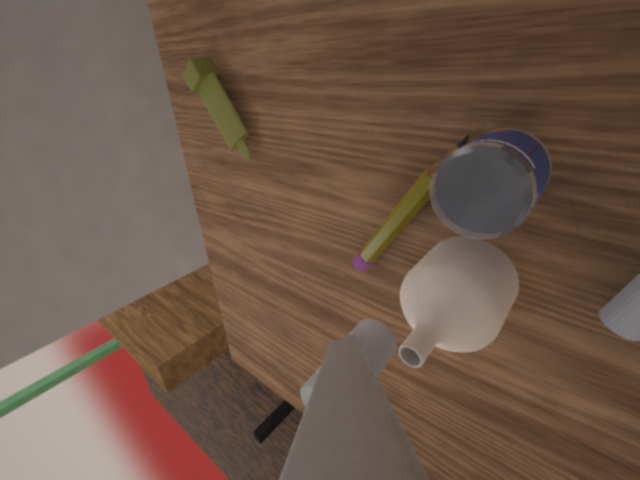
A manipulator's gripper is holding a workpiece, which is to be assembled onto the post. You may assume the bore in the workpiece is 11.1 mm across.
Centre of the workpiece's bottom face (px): (377,336)
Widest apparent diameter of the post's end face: 29 px
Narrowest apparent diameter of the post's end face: 17 px
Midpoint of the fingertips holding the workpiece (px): (352,361)
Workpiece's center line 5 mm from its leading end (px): (369,346)
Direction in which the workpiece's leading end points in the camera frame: [0.61, -0.44, 0.66]
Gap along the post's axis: 13.9 mm
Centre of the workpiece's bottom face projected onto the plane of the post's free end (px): (396,315)
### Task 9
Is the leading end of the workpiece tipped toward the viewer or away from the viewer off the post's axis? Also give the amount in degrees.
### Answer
Toward, 2°
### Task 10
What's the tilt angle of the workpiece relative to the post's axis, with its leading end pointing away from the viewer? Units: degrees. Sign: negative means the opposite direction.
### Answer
-2
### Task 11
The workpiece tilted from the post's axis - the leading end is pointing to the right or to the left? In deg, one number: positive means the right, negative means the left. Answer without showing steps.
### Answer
-3
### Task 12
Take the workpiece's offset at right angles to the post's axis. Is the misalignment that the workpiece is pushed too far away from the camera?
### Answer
No
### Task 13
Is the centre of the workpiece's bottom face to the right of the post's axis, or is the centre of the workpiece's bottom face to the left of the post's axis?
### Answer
Left
